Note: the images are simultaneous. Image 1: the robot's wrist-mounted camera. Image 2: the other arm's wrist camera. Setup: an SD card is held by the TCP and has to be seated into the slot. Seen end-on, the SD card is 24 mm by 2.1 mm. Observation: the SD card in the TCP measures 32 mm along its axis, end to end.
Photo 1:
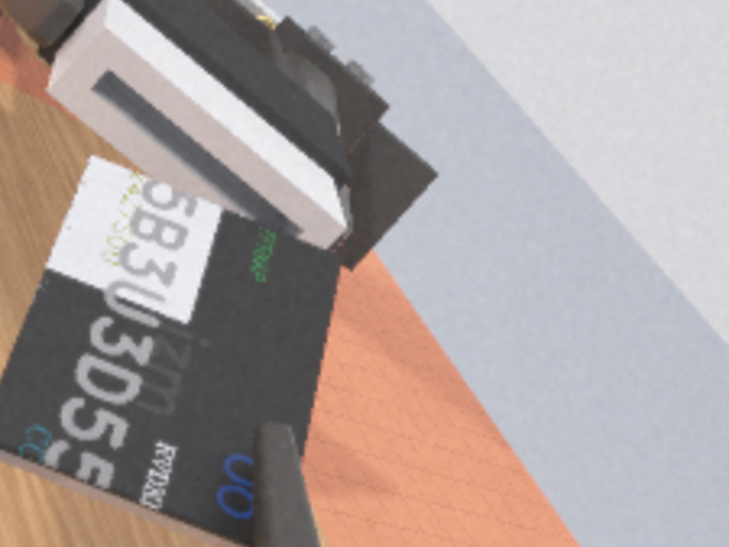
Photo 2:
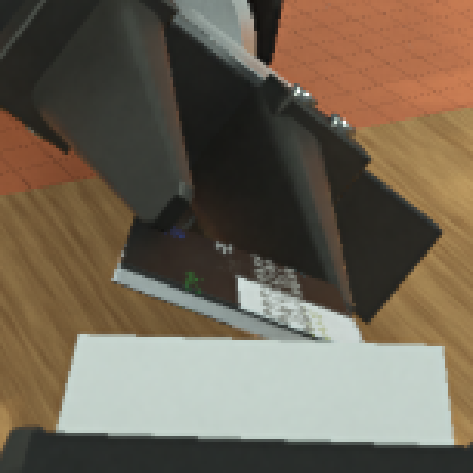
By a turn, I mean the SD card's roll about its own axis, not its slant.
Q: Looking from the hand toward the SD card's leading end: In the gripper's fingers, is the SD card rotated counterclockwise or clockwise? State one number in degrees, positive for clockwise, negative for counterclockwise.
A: 17
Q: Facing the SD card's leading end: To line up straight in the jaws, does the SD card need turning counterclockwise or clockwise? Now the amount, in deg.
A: Clockwise, 17°
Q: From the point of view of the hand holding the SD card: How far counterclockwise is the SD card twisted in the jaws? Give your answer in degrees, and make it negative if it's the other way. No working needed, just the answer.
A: -17
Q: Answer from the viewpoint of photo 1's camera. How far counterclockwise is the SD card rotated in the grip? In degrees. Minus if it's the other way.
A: -17
